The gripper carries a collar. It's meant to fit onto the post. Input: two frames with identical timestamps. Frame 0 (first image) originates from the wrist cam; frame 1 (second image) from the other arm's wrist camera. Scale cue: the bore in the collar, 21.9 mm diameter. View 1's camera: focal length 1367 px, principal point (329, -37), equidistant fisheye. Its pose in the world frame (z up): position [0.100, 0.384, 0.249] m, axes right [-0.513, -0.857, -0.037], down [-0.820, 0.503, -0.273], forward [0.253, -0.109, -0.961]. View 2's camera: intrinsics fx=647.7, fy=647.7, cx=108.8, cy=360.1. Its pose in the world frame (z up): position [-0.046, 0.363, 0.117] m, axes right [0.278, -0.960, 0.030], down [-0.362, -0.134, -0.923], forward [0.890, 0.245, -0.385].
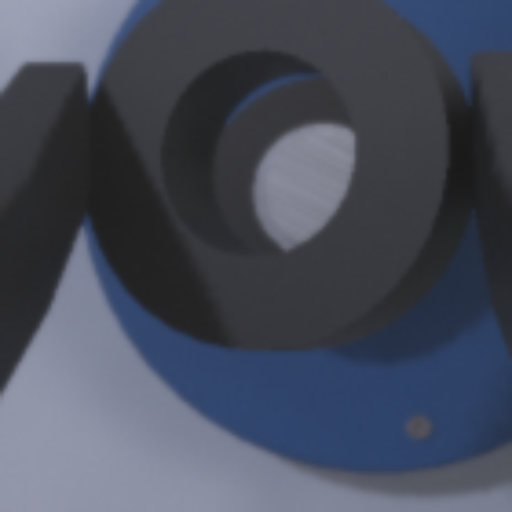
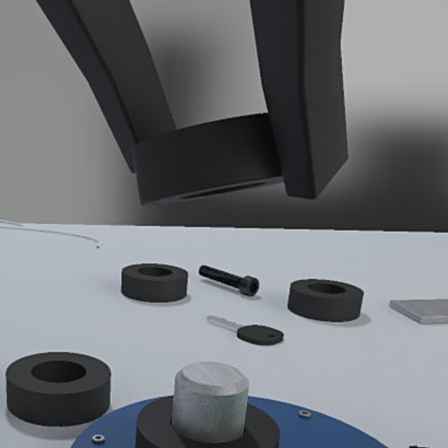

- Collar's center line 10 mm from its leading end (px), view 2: (217, 149)
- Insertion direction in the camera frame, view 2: [-0.03, 0.92, 0.38]
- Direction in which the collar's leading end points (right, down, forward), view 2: [0.17, 0.97, 0.17]
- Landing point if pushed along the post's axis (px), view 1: (320, 210)
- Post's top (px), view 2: (212, 373)
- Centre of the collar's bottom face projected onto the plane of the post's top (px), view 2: (205, 375)
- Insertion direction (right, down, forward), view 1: [0.04, 0.27, 0.96]
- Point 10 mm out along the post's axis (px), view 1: (319, 183)
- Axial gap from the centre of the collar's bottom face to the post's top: 51 mm
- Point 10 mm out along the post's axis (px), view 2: (215, 340)
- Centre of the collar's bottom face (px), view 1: (300, 168)
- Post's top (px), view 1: (322, 190)
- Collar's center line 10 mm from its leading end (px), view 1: (268, 157)
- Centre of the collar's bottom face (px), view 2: (222, 190)
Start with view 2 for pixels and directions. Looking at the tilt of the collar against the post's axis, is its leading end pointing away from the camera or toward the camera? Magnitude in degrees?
Toward, 10°
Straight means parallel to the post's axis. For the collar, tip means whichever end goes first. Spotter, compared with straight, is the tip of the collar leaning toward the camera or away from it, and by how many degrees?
Toward the camera, 10°
